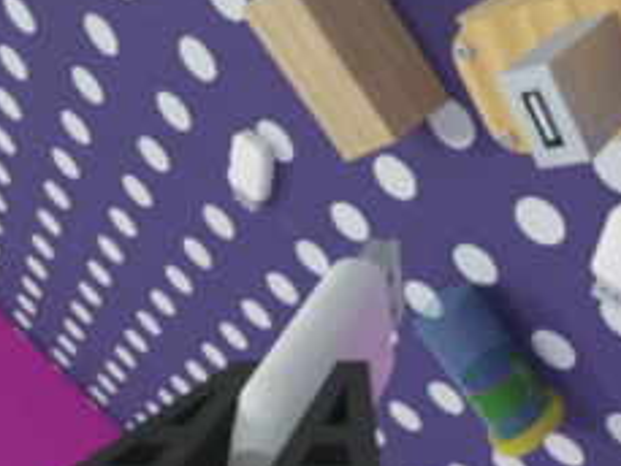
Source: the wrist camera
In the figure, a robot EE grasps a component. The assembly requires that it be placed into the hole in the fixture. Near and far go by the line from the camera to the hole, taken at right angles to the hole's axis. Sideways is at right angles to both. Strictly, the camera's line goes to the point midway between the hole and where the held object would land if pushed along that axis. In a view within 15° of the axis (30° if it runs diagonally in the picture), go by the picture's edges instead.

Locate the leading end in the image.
(387, 275)
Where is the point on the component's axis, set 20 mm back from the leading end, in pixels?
(343, 353)
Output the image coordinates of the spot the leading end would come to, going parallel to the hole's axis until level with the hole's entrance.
(535, 135)
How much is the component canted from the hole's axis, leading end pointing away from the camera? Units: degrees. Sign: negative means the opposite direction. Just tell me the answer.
29
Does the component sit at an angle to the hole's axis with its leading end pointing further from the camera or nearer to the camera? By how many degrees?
further, 29°
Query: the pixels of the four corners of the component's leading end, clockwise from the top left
(368, 239), (398, 239), (405, 309), (376, 309)
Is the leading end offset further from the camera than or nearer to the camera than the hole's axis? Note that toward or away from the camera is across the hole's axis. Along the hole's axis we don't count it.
further
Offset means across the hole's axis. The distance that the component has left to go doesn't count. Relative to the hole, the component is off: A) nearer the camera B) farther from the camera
B
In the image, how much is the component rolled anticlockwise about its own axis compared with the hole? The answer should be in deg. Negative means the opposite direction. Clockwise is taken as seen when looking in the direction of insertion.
-22
